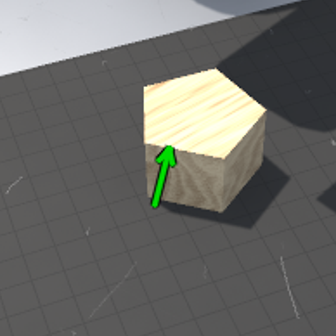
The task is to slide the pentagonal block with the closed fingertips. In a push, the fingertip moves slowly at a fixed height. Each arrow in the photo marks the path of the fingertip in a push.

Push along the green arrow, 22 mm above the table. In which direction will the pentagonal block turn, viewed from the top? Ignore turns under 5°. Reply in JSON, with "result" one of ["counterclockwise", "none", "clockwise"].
{"result": "clockwise"}
